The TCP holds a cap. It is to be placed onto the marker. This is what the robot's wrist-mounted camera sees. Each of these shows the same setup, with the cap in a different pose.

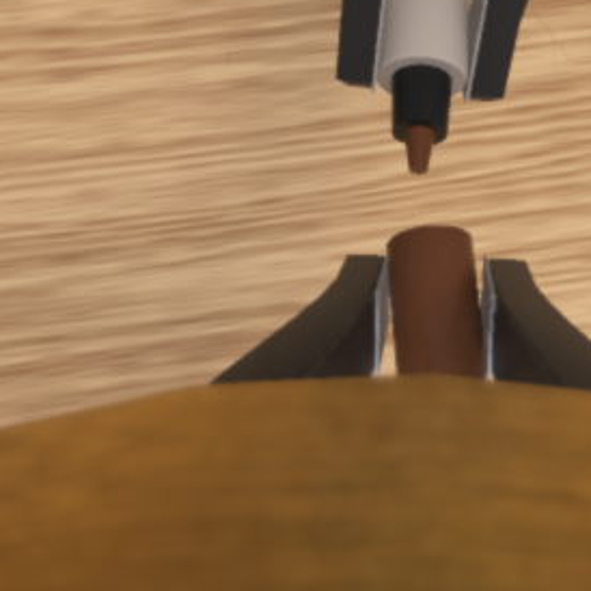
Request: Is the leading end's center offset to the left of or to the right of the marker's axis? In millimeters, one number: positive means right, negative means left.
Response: +3

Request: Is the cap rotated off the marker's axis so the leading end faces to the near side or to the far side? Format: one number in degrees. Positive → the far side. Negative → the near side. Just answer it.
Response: +2.9

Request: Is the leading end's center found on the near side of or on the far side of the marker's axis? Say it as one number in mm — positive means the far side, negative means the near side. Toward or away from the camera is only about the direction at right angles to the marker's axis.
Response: -2

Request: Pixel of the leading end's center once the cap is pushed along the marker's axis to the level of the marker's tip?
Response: (431, 167)

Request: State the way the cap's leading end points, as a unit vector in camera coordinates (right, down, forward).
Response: [-0.09, -0.94, 0.33]

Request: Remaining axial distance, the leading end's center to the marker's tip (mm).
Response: 16 mm

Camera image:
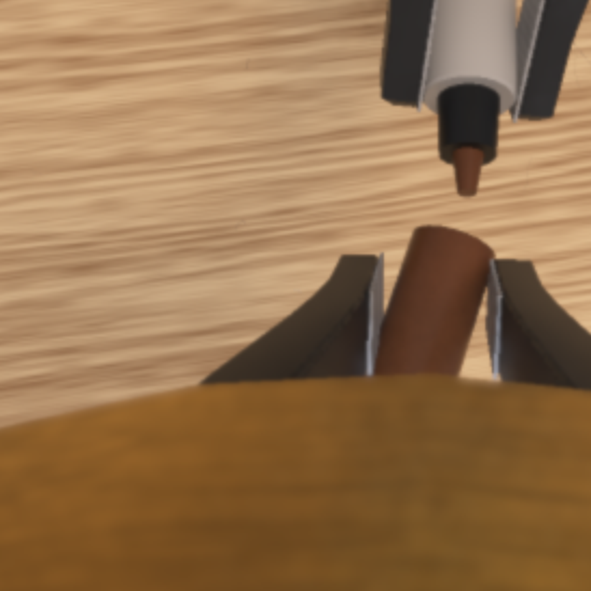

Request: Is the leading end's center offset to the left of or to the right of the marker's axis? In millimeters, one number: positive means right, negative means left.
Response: -2

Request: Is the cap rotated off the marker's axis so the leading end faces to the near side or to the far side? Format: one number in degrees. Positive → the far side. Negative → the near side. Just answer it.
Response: +0.6

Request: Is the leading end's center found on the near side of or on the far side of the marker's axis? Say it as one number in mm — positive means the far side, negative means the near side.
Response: +1

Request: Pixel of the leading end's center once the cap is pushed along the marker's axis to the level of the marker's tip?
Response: (455, 195)

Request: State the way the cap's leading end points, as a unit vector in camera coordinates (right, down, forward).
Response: [0.30, -0.91, 0.28]

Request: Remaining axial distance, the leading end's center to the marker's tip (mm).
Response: 10 mm

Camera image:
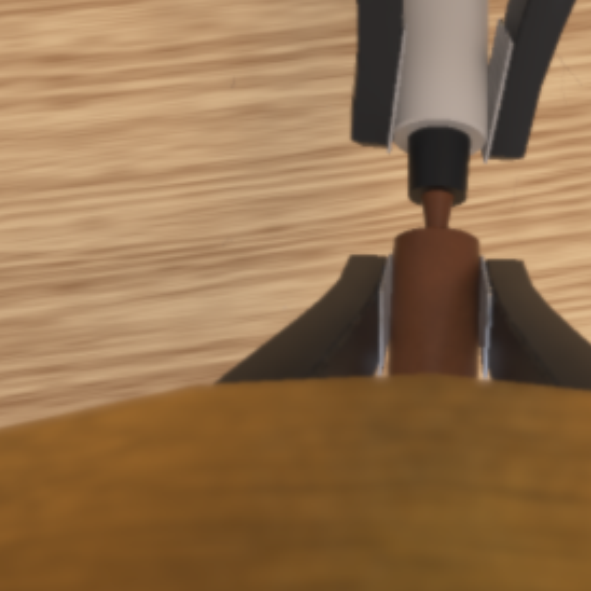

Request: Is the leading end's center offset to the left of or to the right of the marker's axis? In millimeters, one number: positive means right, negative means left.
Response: 0

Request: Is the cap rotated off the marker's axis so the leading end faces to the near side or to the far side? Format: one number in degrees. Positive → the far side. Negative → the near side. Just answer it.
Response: 0.0

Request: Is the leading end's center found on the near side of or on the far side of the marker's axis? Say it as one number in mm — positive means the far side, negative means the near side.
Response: 0

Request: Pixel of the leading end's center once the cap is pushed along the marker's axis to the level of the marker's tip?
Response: (436, 236)

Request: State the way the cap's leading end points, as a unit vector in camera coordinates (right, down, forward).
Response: [0.03, -0.96, 0.29]

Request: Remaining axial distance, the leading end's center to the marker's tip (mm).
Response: 1 mm

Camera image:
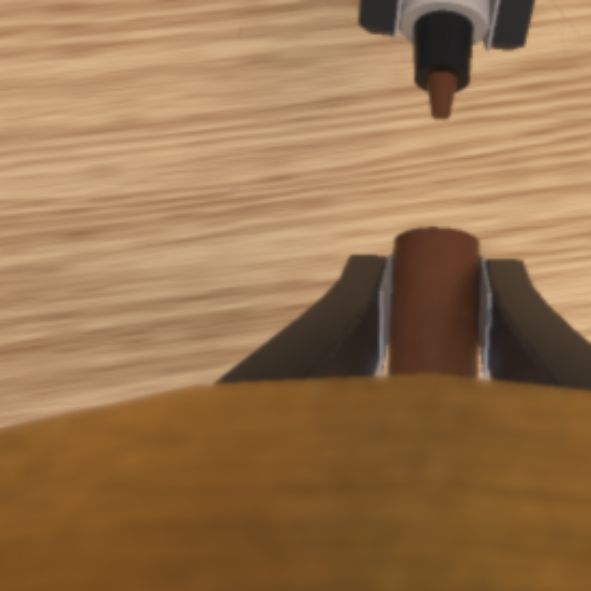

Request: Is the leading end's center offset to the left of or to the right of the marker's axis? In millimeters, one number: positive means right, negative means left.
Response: 0

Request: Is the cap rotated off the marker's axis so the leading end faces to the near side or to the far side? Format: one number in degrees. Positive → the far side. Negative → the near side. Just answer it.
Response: 0.0

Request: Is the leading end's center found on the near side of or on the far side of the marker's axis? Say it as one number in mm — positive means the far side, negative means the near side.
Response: 0

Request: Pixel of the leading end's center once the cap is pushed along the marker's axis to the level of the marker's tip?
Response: (440, 115)

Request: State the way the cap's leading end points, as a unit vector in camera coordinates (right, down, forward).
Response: [0.03, -0.96, 0.29]

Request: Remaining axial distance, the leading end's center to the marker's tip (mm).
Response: 28 mm

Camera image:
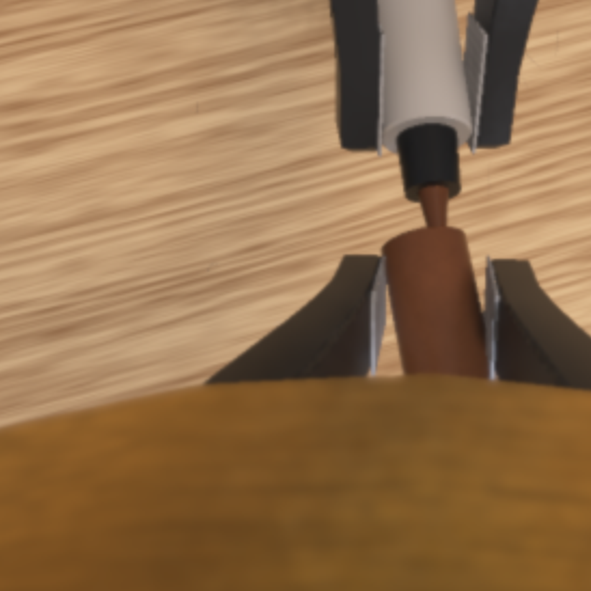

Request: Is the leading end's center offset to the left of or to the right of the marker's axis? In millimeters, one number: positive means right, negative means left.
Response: -3

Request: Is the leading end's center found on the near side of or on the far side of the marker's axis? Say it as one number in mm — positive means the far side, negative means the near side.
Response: -4

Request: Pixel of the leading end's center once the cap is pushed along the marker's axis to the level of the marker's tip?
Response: (421, 225)

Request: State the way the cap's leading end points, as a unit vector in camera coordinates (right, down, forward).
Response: [-0.19, -0.94, 0.28]

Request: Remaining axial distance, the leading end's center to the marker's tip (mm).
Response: 4 mm

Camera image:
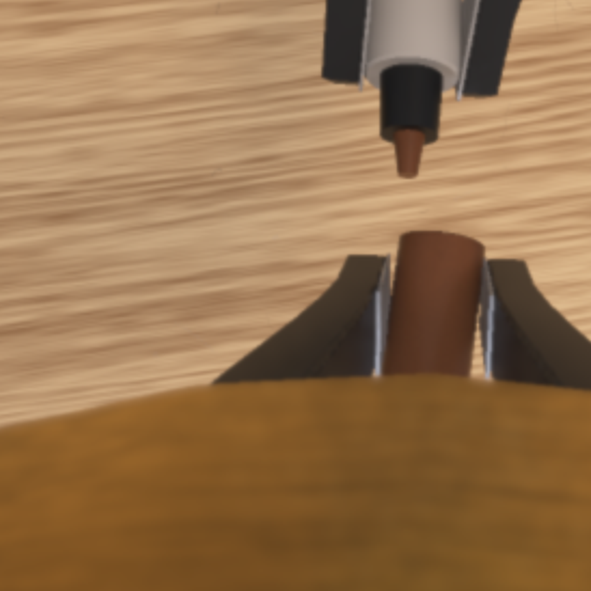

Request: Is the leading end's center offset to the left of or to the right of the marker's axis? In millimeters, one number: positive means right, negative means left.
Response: +7

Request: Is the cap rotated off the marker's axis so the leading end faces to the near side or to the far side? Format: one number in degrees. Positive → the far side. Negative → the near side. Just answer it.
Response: +0.1

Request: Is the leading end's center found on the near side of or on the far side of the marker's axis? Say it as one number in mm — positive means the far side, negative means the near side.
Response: 0

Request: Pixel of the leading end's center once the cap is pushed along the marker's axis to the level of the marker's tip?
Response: (444, 177)

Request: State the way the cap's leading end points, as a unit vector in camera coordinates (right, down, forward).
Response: [0.13, -0.97, 0.20]

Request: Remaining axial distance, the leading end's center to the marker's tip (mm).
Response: 13 mm

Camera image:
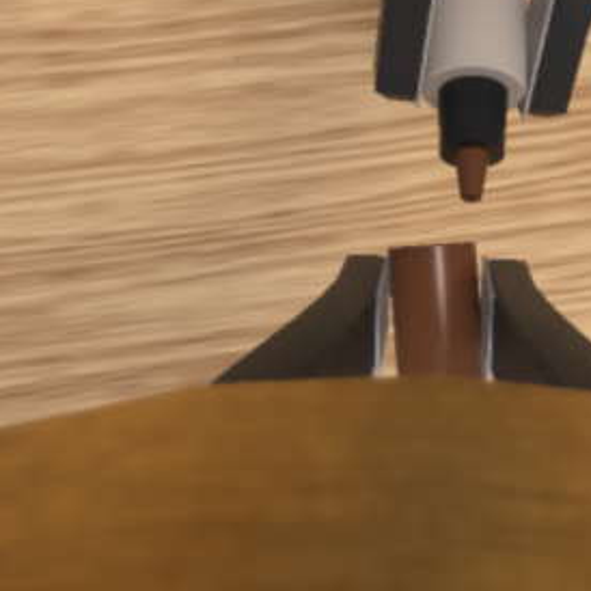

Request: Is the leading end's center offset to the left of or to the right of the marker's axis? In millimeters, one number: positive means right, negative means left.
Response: -7

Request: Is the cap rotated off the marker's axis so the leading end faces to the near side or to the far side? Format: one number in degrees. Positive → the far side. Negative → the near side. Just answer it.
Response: -19.4

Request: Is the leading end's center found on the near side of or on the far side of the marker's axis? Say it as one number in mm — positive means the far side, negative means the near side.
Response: +14

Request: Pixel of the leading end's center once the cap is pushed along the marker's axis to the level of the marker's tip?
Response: (432, 224)

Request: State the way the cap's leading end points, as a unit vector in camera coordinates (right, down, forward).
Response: [-0.07, -1.00, -0.04]

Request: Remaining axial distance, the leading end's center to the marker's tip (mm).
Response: 4 mm

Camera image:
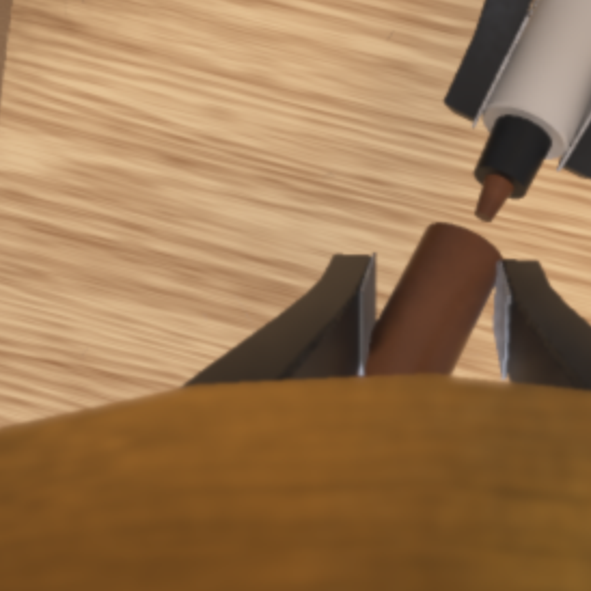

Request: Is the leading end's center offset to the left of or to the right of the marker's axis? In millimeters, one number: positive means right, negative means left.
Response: -1

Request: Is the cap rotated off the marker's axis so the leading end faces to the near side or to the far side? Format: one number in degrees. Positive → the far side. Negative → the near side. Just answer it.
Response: +3.8

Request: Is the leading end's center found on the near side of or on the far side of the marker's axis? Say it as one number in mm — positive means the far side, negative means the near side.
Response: -2

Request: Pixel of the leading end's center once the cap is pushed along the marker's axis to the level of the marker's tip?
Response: (482, 212)

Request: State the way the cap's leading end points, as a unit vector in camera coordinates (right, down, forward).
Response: [0.43, -0.84, 0.33]

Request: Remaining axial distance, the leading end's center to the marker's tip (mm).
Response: 8 mm
